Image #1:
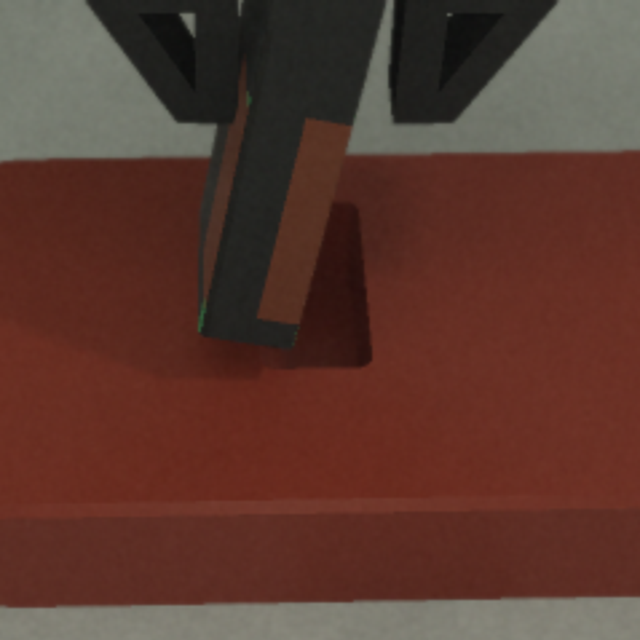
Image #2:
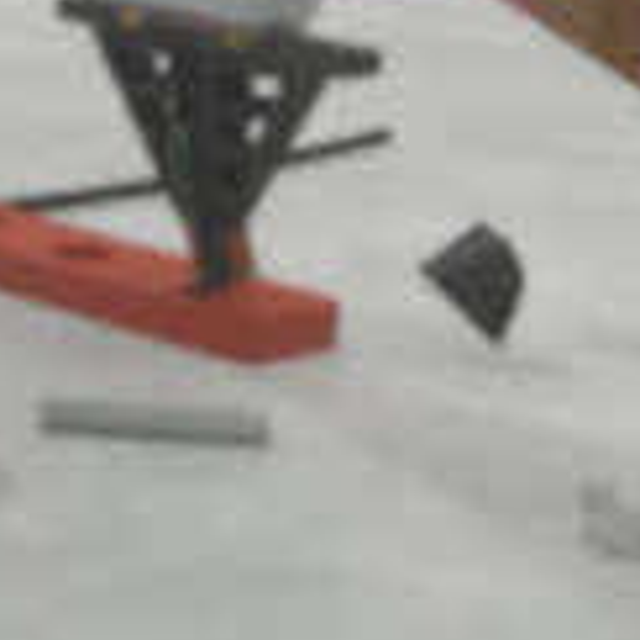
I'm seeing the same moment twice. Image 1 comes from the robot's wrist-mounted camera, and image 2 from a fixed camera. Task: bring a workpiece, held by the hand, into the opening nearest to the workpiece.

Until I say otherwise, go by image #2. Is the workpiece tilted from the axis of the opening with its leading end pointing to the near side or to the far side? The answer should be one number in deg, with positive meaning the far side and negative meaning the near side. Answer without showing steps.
0.1

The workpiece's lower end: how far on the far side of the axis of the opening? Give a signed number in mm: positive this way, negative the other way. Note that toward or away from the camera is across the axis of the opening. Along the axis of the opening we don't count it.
-2.0

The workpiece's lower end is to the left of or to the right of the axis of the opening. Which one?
right

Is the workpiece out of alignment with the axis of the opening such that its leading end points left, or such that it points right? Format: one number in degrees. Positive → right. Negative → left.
15.7
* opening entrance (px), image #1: [311, 282]
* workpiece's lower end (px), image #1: [243, 280]
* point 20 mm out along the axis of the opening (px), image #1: [324, 48]
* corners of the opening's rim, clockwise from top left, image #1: [253, 203], [358, 201], [373, 367], [260, 369]
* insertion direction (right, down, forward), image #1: [0.00, 0.53, 0.85]
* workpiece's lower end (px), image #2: [227, 282]
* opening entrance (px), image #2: [206, 287]
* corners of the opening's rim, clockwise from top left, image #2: [170, 289], [218, 279], [242, 286], [194, 296]
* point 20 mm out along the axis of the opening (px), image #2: [211, 206]
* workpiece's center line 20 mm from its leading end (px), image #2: [210, 202]
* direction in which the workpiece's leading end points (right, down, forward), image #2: [0.21, 0.96, 0.18]
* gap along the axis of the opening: 2.2 mm
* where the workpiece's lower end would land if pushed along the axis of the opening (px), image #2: [227, 291]
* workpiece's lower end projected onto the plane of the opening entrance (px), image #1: [243, 302]
